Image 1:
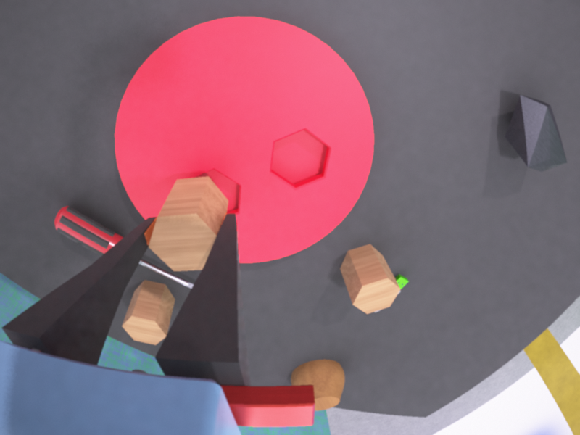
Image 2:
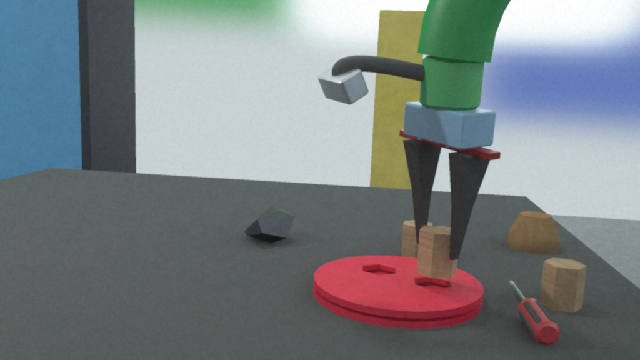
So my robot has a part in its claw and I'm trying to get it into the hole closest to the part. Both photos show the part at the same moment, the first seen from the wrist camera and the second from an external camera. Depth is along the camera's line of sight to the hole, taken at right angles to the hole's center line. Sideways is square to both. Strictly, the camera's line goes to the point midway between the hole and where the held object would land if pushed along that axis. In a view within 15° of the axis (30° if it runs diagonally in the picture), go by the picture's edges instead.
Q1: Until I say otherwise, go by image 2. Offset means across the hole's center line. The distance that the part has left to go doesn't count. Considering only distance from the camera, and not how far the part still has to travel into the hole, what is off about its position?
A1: It is too close to the camera

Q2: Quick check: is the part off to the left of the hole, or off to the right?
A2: It's off to the right.

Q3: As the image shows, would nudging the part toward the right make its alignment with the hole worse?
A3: Yes

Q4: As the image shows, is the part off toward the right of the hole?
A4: Yes
